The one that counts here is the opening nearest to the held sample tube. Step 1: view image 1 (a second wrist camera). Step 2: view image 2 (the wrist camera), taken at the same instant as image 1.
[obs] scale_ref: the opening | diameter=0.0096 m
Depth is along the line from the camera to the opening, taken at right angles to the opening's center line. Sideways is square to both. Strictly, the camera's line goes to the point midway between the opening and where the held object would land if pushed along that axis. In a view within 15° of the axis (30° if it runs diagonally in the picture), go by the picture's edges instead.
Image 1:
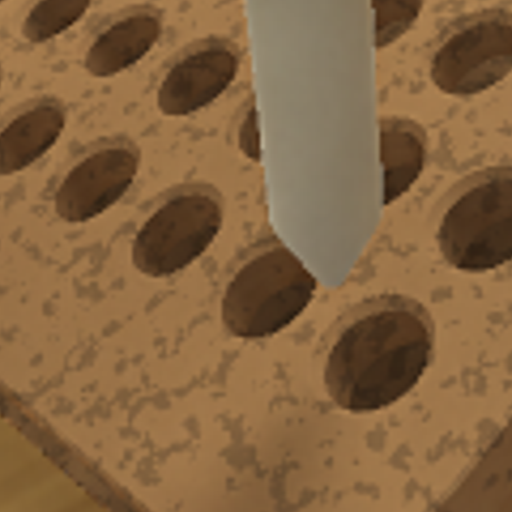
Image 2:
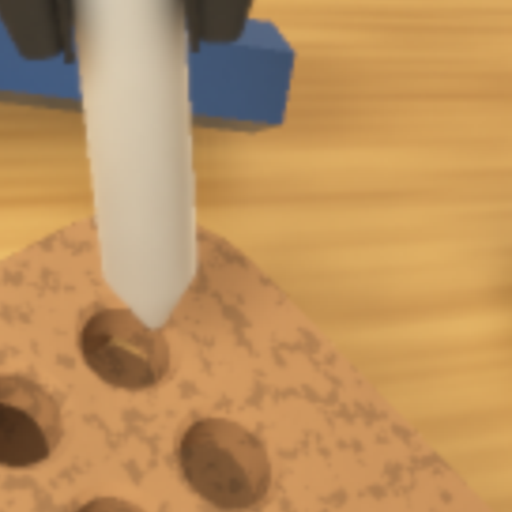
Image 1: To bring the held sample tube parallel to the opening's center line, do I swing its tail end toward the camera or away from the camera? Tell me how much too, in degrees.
Away, 12 degrees
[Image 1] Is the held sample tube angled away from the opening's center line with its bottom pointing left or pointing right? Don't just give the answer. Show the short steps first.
Bottom at (331, 276)
20 mm back along its center line: (316, 100)
If it were straight, that would be at (218, 114)
The difference has a component of 87.5 px right
At about 13.56 px/mm, that's 87.5 / 13.56 = 6.5 mm
Its tail end leans asin(6.5 / 20) = 19° that way, so its bottom points left
Answer: Left
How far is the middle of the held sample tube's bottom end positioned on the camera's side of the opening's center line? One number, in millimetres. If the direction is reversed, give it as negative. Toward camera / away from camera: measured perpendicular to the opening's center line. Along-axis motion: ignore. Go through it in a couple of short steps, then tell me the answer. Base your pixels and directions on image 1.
Image 1: bottom at (331, 276), opening at (372, 353)
Image 2: bottom at (154, 319), opening at (128, 341)
Let g be the gap along the axis, d the offset away from image 1's camera, and s the offset to the right in image 1
s ≈ 0.8 mm
In image 1 it looks 6.7 mm out along the axis: 0.7 g + 0.72 d = 6.7
In image 2 it looks 3.0 mm out along the axis: 0.64 g - 0.51 d - 0.58 s = 3.0
Solving: g = 7.2 mm, d = 2.3 mm
Answer: -2.3
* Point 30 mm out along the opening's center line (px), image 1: (202, 111)
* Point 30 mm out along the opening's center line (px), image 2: (233, 142)
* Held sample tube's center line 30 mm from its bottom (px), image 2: (135, 87)
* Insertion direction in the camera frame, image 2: [-0.35, 0.76, 0.55]
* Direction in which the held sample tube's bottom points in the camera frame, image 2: [0.03, 0.82, 0.57]
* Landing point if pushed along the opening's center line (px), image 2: (131, 363)
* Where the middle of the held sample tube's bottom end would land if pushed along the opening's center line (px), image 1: (368, 330)
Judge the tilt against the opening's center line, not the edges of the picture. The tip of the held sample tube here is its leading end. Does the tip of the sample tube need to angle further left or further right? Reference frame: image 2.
Further left
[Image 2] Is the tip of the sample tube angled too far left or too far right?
Too far right
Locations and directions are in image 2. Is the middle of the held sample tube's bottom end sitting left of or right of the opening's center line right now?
Right
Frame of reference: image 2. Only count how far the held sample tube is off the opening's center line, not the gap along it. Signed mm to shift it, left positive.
1.2 mm
